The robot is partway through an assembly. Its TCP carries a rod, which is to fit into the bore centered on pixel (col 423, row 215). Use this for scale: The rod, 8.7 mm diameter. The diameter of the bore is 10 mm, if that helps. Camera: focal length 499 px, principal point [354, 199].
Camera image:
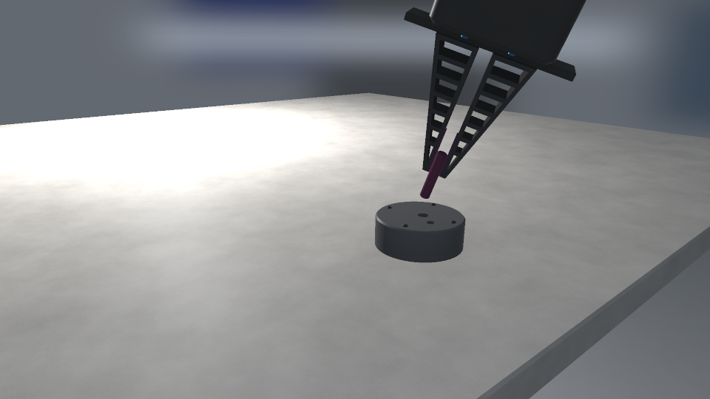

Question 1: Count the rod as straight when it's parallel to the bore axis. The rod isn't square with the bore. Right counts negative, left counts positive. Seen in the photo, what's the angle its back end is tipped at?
-17°

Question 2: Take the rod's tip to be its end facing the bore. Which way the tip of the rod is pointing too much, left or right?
It points too much to the left.

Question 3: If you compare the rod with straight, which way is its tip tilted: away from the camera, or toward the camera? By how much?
Away from the camera, 14 degrees

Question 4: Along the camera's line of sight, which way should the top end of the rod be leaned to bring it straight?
Away from the camera

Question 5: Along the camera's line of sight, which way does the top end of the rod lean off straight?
Toward the camera
